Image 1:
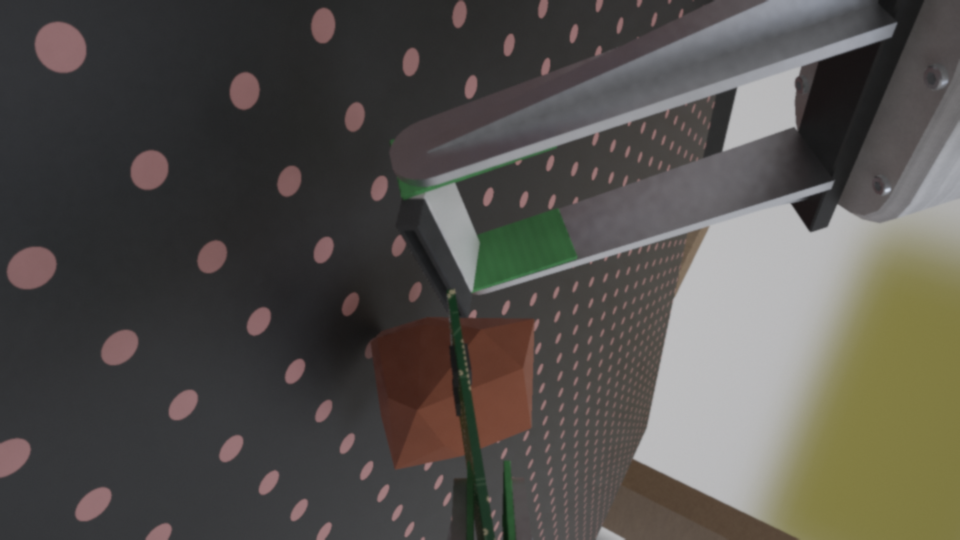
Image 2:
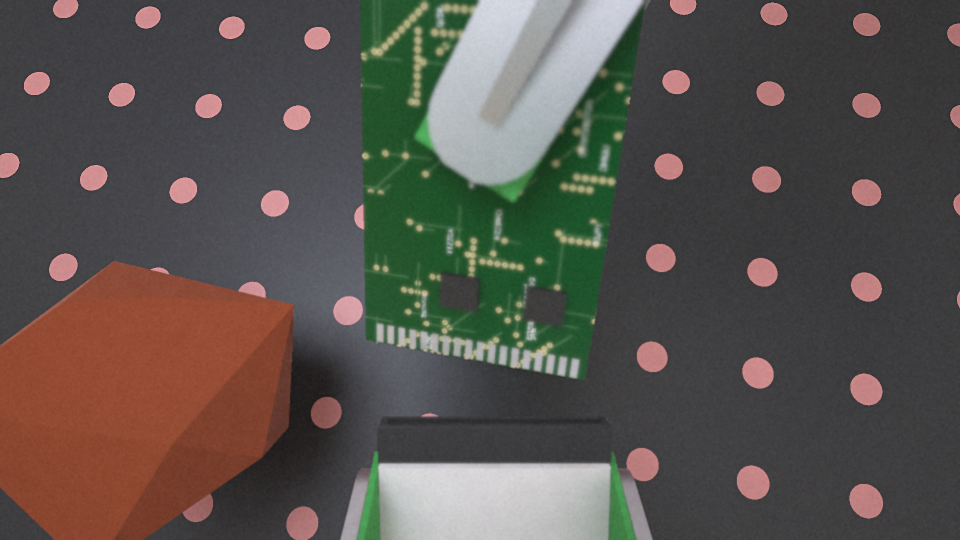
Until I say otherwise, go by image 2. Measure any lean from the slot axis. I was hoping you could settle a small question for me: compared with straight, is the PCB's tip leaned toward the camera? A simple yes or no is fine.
No
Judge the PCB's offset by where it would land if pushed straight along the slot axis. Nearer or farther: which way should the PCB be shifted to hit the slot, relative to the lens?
Farther
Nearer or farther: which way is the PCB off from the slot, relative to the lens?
Nearer
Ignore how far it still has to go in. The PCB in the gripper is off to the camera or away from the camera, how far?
To the camera, 5.3 mm.
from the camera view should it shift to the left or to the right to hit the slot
to the right
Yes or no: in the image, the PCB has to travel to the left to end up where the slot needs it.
No
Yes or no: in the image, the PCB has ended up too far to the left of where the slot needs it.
Yes
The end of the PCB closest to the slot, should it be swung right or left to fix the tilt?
It should be swung right.
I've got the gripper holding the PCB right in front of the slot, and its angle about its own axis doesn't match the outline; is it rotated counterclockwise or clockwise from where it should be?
It's rotated 13° clockwise from where it should be.
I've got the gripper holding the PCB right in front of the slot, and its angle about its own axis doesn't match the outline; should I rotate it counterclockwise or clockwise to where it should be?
Rotate it 13° counterclockwise.
